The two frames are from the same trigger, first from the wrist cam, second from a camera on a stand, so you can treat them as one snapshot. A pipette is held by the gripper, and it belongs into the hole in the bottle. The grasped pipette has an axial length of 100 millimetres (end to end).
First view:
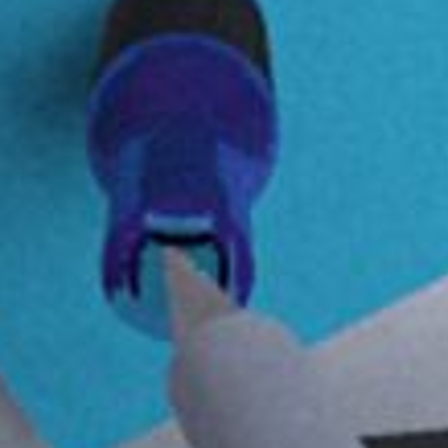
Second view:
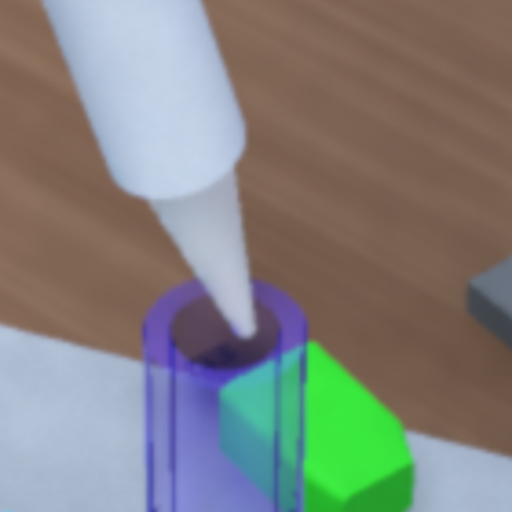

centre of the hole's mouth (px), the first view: (177, 272)
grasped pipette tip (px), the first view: (170, 255)
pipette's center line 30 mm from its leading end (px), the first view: (250, 403)
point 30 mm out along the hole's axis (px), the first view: (173, 396)
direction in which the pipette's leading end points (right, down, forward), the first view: [-0.34, -0.48, 0.81]
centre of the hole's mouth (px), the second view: (225, 331)
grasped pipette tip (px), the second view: (245, 330)
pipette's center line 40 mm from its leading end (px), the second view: (132, 28)
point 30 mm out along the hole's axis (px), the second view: (226, 87)
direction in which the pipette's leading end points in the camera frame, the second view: [0.19, 0.67, 0.72]
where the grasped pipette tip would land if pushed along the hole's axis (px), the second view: (245, 342)
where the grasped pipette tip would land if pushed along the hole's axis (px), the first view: (171, 250)
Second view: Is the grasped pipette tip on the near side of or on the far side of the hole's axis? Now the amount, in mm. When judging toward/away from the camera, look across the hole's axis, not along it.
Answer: near side, 2 mm
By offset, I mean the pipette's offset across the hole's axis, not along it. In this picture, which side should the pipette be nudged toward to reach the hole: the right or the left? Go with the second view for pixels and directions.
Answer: It should be nudged toward the left.
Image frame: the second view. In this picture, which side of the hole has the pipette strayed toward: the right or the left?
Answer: It has strayed toward the right.
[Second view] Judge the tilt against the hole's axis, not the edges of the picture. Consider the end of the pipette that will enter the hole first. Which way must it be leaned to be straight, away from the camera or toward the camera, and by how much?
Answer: Toward the camera, 4°
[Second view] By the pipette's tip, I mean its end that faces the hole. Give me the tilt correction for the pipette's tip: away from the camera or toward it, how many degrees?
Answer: Toward the camera, 4°
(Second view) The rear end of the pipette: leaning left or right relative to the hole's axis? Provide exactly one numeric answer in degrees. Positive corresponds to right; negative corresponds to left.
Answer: -15
